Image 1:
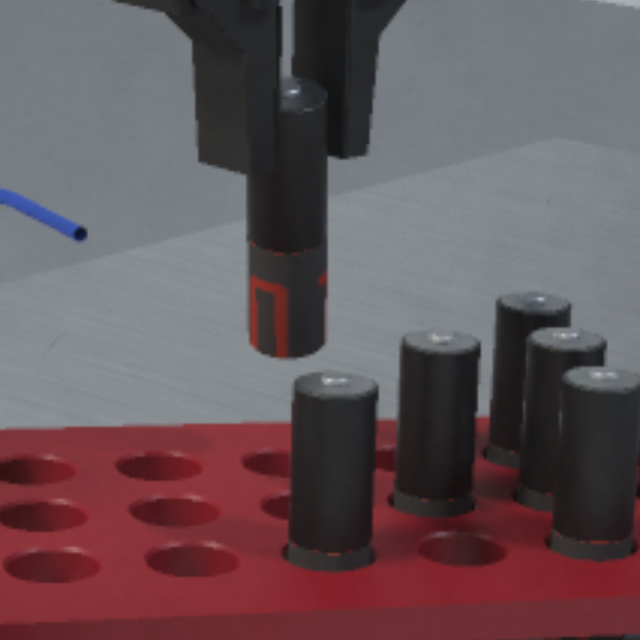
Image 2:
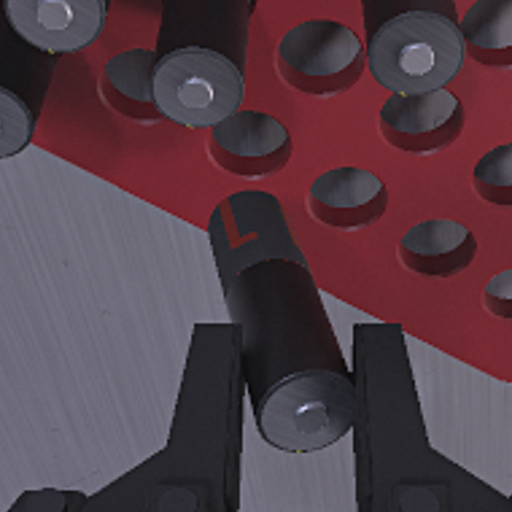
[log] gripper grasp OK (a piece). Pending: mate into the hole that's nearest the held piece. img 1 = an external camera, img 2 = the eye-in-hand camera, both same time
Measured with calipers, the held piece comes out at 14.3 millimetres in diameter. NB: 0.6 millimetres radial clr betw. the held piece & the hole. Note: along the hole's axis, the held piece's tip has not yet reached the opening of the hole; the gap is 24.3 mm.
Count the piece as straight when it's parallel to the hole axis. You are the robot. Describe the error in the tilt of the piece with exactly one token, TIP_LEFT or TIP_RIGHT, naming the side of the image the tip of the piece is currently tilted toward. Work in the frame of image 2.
TIP_LEFT
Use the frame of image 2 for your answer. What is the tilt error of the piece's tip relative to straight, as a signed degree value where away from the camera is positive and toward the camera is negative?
+10°
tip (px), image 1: (287, 340)
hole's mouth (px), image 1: (284, 462)
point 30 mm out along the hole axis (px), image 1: (288, 308)
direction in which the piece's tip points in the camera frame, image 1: [-0.04, 0.82, 0.57]
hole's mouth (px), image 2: (248, 146)
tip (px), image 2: (248, 224)
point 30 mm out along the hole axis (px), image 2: (242, 249)
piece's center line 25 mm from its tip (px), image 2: (274, 307)
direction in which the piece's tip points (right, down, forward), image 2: [-0.20, -0.50, 0.84]
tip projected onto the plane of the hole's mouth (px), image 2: (252, 142)
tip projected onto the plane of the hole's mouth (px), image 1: (284, 463)
